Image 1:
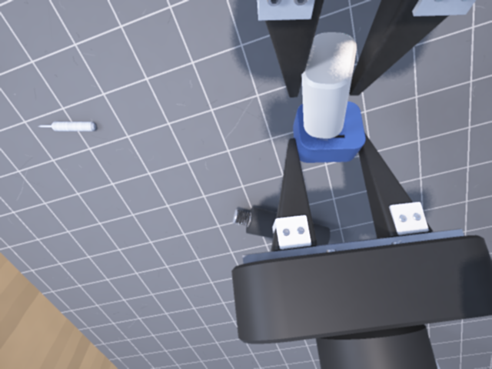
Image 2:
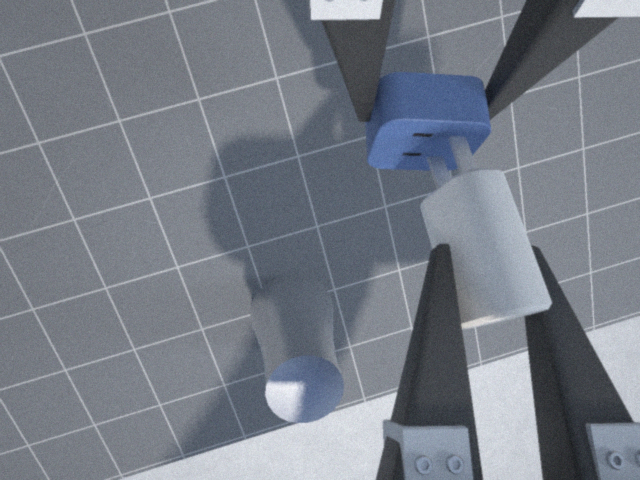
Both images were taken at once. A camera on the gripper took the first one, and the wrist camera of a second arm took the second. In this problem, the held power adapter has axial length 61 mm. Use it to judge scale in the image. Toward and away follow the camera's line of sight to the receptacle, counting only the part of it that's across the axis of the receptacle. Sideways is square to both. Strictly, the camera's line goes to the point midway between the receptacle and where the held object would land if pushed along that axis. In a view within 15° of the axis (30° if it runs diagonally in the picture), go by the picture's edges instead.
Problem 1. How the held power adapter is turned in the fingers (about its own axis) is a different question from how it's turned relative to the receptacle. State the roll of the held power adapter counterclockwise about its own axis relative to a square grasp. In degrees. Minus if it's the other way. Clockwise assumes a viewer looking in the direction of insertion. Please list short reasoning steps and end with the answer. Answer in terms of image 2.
Across its leading end, its midline runs from (438, 146) to (452, 147)
Square in the fingers, that would run from (436, 148) to (453, 146)
So it's rolled about 15° clockwise
Answer: -15
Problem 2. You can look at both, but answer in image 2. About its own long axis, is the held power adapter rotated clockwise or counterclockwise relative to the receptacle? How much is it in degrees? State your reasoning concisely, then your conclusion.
Across its leading end, its midline runs from (438, 146) to (452, 147)
Matched to the receptacle, that would run from (436, 148) to (453, 146)
So it's rolled about 15° clockwise
Answer: Clockwise, 15°
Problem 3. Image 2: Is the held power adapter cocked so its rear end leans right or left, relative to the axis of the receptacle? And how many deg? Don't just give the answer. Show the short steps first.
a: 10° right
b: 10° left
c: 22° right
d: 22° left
Leading end at (445, 147)
50 mm back along its center line: (490, 284)
If it were straight, that would be at (462, 286)
The difference has a component of 28.5 px right
At about 3.39 px/mm, that's 28.5 / 3.39 = 8.4 mm
Its rear end leans asin(8.4 / 50) = 10° that way, so its leading end points left
Answer: a
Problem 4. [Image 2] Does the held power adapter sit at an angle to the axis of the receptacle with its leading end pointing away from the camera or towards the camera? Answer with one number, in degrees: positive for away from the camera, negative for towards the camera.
-4
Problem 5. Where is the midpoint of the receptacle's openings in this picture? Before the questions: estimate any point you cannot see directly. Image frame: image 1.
(337, 127)
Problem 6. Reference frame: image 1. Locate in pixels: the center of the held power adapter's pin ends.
(324, 130)
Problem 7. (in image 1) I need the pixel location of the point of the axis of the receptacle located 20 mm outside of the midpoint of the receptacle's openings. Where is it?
(347, 108)
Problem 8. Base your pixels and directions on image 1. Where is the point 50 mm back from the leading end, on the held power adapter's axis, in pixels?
(327, 75)
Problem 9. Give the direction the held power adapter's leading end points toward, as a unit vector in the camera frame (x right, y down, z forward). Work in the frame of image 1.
[0.19, 0.34, 0.92]
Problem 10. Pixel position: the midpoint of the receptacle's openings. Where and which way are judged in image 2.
(417, 145)
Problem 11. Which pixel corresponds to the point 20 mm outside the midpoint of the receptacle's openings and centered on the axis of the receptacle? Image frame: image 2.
(422, 195)
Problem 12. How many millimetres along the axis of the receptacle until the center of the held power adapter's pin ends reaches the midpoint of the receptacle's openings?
2.3 mm
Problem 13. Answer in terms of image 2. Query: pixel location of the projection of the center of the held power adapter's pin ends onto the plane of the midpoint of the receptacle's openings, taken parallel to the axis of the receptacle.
(444, 141)
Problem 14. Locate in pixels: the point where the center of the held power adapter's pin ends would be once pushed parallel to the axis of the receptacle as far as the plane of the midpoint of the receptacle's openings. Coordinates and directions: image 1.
(323, 131)
